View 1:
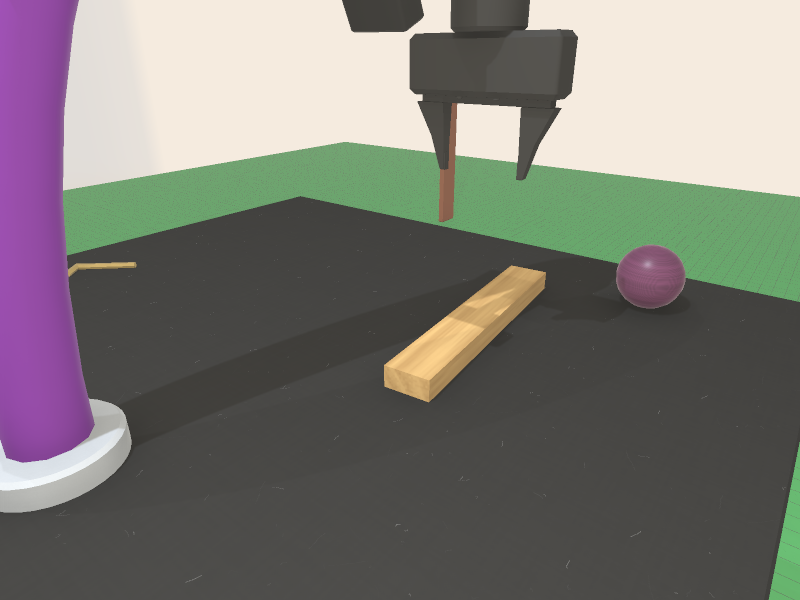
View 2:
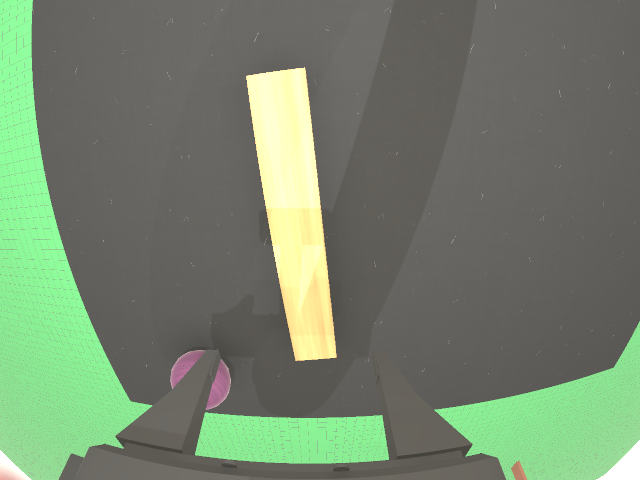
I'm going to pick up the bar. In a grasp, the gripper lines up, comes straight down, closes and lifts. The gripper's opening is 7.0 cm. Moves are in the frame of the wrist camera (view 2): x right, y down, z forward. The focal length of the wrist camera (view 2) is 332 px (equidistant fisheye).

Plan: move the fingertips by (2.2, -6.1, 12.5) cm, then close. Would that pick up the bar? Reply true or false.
false

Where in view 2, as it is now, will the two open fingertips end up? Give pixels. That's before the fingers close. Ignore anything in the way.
(289, 230) and (375, 230)

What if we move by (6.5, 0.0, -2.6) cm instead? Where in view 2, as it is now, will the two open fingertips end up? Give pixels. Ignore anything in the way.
(368, 379) and (524, 361)

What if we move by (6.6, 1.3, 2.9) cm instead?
(355, 361) and (472, 352)

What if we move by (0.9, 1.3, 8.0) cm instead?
(265, 334) and (365, 334)

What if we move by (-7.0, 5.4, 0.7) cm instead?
(121, 422) and (233, 439)
